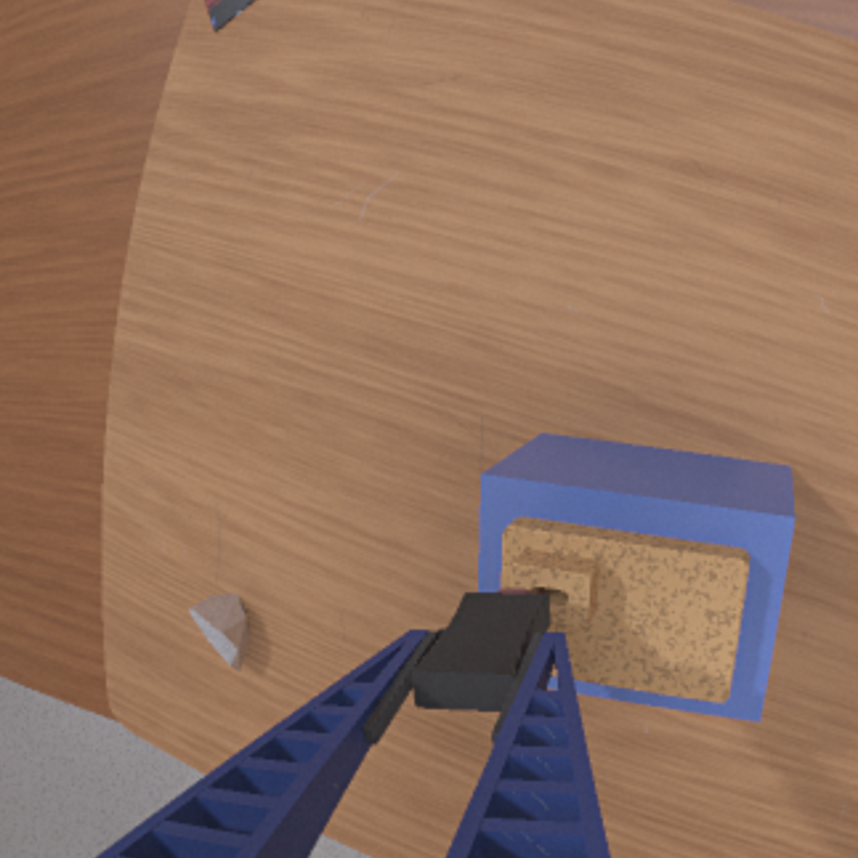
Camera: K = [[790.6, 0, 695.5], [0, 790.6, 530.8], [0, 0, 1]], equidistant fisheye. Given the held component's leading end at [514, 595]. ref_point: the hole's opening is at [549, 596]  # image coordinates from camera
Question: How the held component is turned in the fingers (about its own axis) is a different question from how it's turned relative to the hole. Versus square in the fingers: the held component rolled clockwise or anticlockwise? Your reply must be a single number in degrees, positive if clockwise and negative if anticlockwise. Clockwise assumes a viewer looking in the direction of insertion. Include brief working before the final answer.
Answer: Across its tip, its midline runs from [497, 595] to [532, 595]
Square in the fingers, that would run from [497, 595] to [532, 595]
So it's rolled about 0°
Answer: 0
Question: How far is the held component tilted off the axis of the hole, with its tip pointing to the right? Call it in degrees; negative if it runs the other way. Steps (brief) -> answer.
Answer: Tip at [514, 595]
50 mm back along its center line: [463, 690]
If it were straight, that would be at [440, 688]
The difference has a component of 22.5 px to the right
At about 4.52 px/mm, that's 22.5 / 4.52 = 5.0 mm
Its back end leans asin(5.0 / 50) = 6° that way, so its tip points to the left
Answer: -6
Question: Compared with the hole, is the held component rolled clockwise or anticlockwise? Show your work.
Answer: Across its tip, its midline runs from [497, 595] to [532, 595]
Matched to the hole, that would run from [497, 593] to [532, 597]
So it's rolled about 7° anticlockwise
Answer: anticlockwise
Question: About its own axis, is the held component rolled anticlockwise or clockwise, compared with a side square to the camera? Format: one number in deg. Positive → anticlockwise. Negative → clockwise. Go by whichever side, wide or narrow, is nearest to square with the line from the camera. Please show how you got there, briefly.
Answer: Across its tip, its midline runs from [497, 595] to [532, 595]
Square to the camera, that would run from [499, 586] to [530, 604]
So it's rolled about 31° anticlockwise
Answer: 31
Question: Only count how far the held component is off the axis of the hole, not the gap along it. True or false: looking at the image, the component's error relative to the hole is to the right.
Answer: False
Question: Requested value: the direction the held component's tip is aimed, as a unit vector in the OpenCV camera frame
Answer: [0.00, -0.31, 0.95]
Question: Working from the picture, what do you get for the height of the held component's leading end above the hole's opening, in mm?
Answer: 2.2 mm
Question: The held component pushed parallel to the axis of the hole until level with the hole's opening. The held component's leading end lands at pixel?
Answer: [517, 592]
